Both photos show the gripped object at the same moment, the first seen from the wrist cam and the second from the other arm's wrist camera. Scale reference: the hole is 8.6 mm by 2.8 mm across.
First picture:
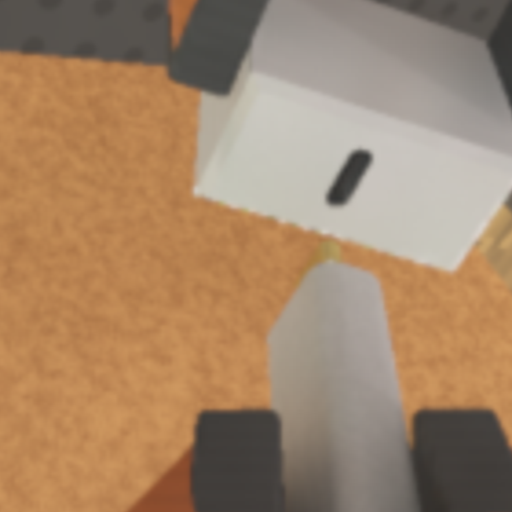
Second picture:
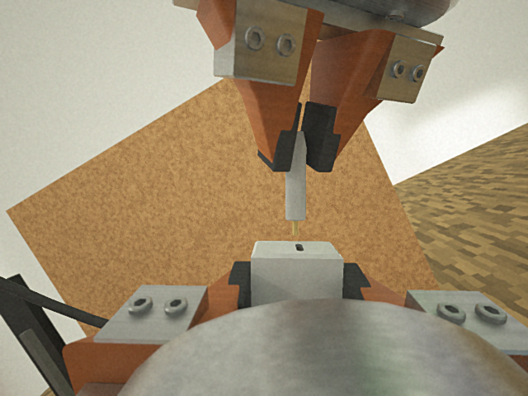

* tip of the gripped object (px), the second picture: (295, 233)
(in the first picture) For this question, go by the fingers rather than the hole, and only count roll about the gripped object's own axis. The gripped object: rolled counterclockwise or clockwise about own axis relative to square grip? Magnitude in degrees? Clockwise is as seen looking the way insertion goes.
25° clockwise
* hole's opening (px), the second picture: (299, 247)
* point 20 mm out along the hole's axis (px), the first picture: (366, 315)
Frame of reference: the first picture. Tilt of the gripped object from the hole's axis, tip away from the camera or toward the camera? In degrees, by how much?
0°
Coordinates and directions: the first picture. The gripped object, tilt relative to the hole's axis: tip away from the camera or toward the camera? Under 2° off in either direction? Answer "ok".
ok
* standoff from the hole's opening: 2.8 mm
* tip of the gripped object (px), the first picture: (317, 264)
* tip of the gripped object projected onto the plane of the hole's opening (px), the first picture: (315, 247)
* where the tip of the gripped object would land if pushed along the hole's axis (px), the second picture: (295, 239)
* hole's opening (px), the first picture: (348, 178)
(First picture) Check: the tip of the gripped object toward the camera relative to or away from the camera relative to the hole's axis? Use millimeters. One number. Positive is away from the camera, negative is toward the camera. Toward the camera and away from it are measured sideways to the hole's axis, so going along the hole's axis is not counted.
+9.7
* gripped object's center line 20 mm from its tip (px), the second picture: (295, 187)
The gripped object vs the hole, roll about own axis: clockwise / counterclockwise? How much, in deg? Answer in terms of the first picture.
2° clockwise
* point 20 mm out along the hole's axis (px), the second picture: (300, 195)
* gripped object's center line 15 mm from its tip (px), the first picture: (328, 368)
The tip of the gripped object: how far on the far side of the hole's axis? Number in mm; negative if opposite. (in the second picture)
+10.5
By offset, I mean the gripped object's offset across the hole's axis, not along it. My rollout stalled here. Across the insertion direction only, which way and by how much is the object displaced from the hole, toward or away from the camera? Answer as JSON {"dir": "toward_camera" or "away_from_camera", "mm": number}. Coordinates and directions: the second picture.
{"dir": "away_from_camera", "mm": 10.5}
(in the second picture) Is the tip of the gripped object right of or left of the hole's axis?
left
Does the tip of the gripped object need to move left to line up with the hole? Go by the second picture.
no
